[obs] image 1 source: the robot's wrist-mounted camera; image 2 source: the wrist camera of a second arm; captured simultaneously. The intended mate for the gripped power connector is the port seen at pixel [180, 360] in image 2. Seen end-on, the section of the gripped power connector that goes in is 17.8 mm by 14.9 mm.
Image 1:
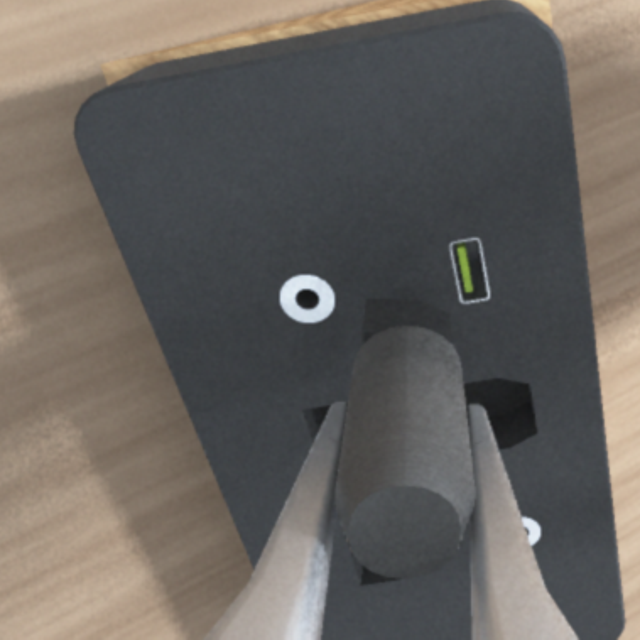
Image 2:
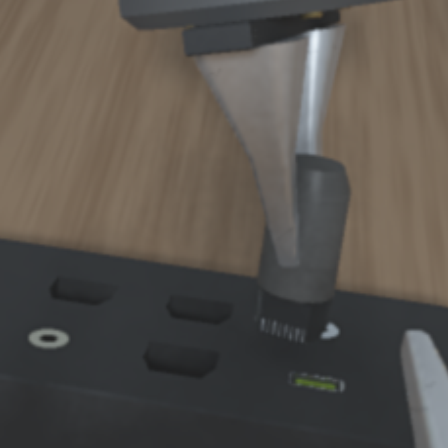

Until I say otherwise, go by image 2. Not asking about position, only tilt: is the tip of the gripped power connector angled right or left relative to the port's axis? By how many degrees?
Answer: Left, 1°
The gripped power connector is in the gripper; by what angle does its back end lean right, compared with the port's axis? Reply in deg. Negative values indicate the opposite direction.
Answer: 1
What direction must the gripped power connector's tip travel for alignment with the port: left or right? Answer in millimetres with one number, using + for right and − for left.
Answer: -27
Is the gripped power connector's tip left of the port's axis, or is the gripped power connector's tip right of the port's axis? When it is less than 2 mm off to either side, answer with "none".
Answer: Right
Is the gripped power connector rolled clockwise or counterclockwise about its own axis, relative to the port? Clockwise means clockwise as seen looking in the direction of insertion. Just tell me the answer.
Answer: Clockwise
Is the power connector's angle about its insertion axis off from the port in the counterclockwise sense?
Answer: No.
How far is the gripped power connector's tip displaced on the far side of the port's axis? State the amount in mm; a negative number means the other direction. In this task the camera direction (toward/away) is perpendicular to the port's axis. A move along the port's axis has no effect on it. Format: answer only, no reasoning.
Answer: 12
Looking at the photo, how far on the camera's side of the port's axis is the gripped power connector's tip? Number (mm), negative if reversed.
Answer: -12
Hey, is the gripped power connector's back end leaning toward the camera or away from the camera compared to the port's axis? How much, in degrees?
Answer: Toward, 1°
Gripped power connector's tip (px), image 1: [408, 341]
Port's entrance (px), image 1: [497, 415]
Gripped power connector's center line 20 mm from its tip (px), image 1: [406, 408]
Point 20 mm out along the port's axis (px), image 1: [507, 486]
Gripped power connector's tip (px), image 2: [289, 327]
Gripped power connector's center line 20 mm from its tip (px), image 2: [300, 255]
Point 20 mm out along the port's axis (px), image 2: [188, 285]
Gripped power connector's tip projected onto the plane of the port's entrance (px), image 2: [285, 352]
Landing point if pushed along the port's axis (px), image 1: [408, 320]
